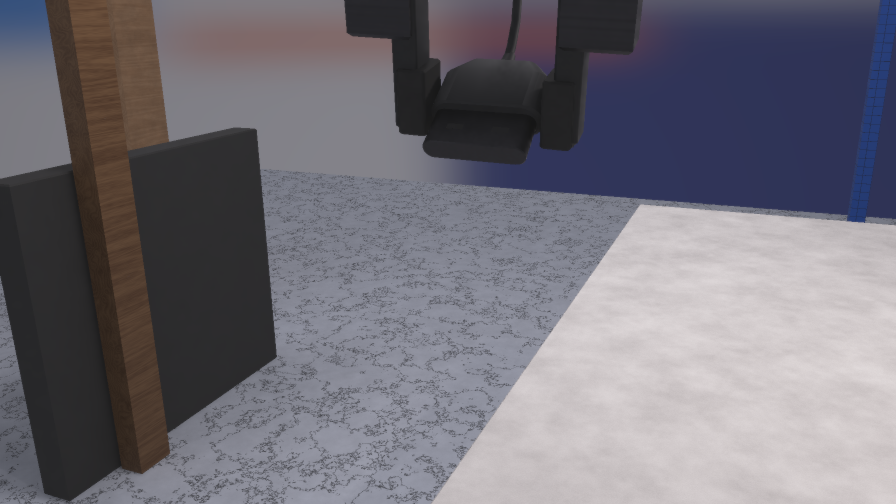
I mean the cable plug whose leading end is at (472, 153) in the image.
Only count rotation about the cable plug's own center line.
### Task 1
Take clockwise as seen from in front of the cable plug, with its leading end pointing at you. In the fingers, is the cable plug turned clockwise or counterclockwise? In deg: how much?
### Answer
counterclockwise, 2 deg
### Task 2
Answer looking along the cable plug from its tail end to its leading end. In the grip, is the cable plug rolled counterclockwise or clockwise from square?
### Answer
clockwise
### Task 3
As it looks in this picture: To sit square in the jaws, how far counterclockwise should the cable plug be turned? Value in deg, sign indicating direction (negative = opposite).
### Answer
-2
